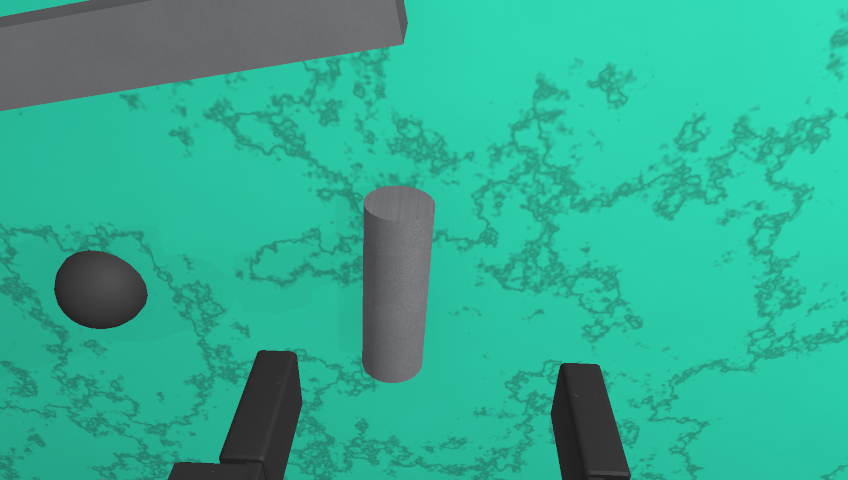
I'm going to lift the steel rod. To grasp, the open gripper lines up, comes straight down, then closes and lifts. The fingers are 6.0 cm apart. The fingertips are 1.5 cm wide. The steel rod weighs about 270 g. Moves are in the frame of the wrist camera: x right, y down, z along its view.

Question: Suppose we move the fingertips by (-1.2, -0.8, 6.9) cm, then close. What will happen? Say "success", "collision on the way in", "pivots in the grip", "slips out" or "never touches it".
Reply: never touches it

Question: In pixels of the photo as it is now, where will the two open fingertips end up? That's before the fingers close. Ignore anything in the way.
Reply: (306, 310) and (478, 317)

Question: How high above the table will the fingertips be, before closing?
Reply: 2.9 cm

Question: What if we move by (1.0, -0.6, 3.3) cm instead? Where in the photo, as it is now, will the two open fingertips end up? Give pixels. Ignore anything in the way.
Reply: (357, 332) and (565, 340)

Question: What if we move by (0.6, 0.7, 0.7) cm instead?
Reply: (329, 399) and (572, 409)

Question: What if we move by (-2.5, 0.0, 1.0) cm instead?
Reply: (209, 368) and (446, 378)

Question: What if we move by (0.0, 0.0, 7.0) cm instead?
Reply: (340, 333) and (512, 340)

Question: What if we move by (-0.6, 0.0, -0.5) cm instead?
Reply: (270, 383) and (532, 394)

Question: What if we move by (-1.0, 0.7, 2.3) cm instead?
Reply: (279, 385) and (499, 394)

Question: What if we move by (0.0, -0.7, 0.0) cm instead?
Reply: (300, 349) and (554, 359)

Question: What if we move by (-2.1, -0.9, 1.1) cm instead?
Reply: (225, 334) and (460, 344)
